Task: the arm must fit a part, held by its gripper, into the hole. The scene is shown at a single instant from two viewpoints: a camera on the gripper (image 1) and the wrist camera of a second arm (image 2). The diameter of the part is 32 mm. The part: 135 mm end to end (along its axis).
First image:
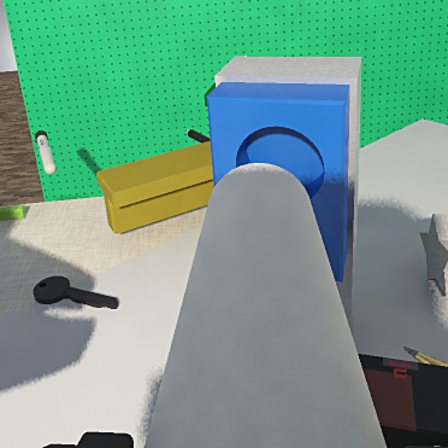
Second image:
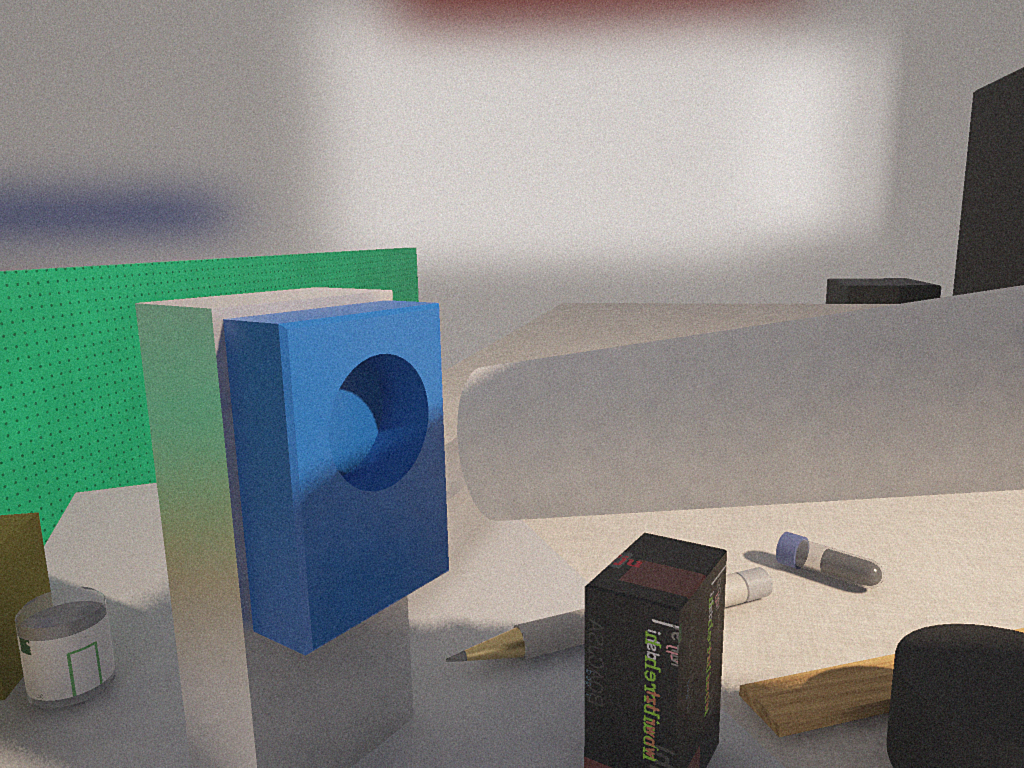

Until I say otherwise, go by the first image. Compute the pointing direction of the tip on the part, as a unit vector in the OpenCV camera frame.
[0.10, -0.18, 0.98]
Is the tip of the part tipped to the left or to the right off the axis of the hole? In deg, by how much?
Left, 8°
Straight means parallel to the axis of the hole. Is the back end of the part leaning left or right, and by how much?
Right, 8°
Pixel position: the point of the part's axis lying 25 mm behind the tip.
[259, 246]
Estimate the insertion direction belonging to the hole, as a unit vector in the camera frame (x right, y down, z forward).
[0.32, -0.36, 0.88]
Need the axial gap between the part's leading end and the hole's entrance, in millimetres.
32.0 mm
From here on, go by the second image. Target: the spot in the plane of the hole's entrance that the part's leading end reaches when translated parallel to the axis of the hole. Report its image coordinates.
[382, 422]
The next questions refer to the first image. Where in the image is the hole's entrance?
[279, 167]
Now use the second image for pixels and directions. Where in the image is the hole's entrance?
[382, 422]
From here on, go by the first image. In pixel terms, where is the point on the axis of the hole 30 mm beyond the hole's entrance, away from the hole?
[260, 209]
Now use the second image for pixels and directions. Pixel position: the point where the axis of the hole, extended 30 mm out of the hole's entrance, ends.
[485, 441]
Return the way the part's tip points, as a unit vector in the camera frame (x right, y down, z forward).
[-0.91, 0.13, 0.39]
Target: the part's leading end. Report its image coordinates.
[493, 442]
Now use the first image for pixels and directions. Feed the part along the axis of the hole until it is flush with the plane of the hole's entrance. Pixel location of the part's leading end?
[279, 168]
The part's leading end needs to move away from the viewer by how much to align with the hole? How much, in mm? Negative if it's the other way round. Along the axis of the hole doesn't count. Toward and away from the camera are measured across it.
0.0
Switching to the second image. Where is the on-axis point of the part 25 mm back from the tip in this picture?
[609, 430]
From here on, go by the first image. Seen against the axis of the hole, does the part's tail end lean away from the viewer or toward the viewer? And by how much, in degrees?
Toward, 15°
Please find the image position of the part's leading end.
[259, 213]
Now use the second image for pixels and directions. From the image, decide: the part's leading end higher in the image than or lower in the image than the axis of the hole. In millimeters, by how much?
0.0 mm
